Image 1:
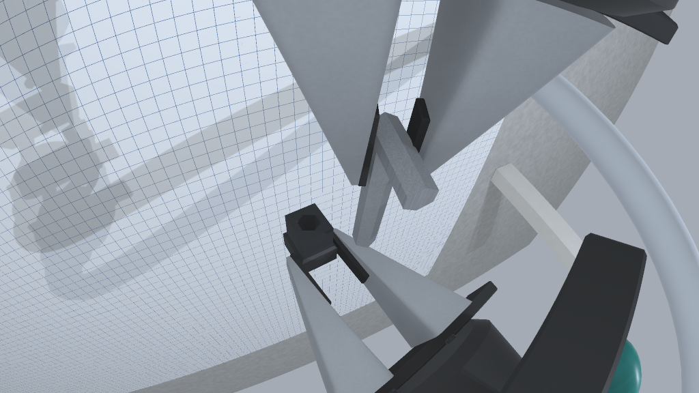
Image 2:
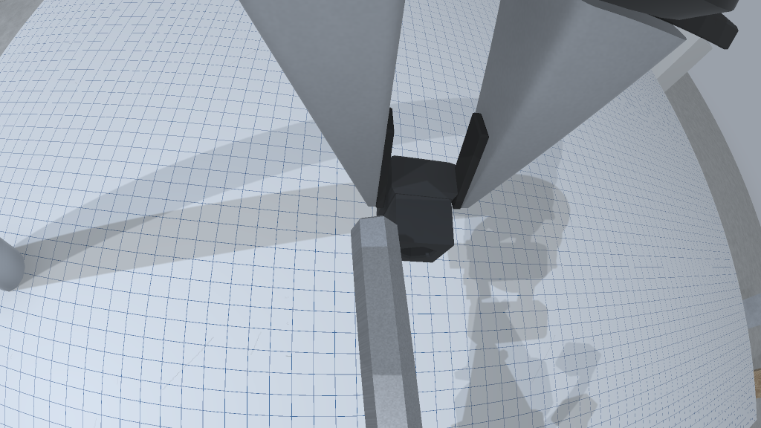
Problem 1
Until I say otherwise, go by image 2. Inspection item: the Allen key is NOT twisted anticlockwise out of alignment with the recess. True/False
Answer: True

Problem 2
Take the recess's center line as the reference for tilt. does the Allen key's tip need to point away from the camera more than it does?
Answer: no

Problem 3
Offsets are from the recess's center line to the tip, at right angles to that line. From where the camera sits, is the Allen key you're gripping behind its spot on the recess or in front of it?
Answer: In front

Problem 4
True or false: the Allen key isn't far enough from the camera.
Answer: True

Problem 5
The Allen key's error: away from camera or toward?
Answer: Toward the camera.

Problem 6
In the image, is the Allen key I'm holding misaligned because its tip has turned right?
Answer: No

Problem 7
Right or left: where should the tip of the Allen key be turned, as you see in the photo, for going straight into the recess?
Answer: right

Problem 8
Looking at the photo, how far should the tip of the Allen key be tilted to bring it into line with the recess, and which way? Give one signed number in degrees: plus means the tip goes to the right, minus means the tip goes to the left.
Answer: 6°

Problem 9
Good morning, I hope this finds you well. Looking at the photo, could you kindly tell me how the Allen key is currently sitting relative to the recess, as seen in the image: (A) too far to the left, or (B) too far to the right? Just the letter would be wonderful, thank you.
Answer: A
